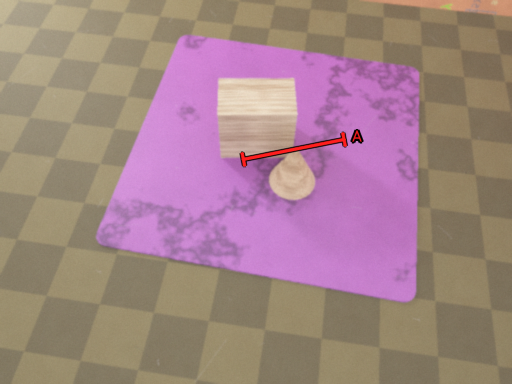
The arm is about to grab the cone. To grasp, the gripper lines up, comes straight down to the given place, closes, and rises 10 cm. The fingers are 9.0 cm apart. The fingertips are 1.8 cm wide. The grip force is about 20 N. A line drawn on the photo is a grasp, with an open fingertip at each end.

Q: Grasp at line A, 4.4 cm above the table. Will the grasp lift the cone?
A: Yes
